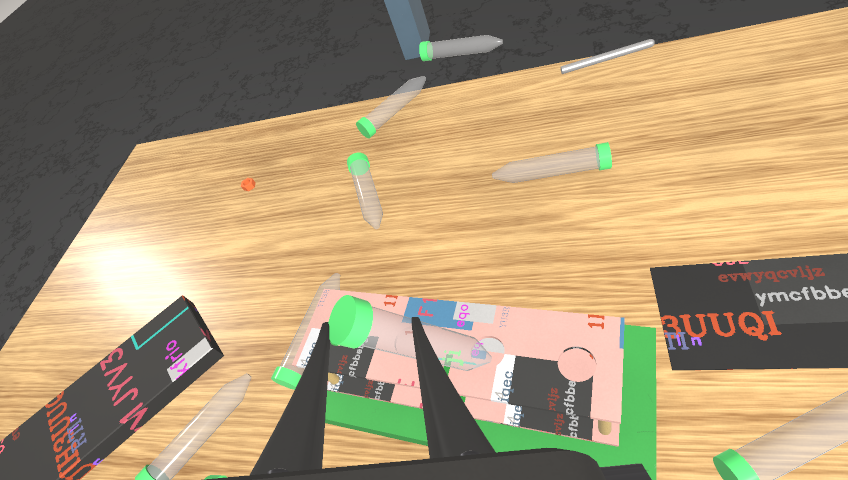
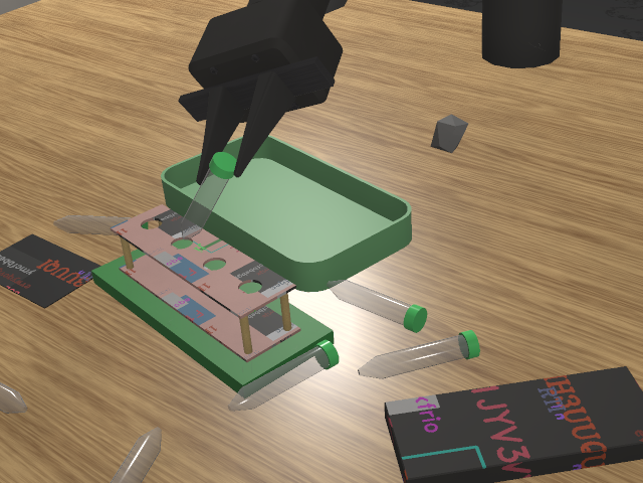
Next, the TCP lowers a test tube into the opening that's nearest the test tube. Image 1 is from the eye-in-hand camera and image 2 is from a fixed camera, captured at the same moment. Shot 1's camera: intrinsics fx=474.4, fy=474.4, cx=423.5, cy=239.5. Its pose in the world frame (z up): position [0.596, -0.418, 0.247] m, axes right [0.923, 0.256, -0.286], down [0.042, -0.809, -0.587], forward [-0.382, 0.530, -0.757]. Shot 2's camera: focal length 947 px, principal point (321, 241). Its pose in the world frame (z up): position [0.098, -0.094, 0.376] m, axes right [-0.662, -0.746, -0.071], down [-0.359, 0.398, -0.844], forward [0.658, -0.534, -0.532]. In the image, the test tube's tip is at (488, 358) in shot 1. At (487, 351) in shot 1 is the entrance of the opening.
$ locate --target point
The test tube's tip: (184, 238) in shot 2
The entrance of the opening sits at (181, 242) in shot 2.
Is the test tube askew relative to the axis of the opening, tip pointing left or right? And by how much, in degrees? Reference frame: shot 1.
32° right

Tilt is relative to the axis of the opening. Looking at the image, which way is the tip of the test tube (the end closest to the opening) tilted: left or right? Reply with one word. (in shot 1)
right

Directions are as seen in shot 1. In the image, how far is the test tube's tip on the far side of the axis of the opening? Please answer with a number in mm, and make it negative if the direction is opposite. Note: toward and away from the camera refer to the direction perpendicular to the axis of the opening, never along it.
-3.6

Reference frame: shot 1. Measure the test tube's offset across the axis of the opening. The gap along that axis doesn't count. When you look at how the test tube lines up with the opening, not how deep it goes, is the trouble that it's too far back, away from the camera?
No
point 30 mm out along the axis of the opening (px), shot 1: (472, 317)
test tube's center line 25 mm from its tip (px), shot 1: (444, 346)
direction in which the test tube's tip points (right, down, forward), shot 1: [0.74, 0.33, 0.58]
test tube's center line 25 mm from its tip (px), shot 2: (198, 212)
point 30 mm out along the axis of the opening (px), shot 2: (174, 201)
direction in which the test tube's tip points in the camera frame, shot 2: [-0.43, 0.64, 0.64]
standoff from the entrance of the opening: 1.0 mm
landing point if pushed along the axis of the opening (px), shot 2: (185, 240)
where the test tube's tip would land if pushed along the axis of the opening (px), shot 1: (489, 359)
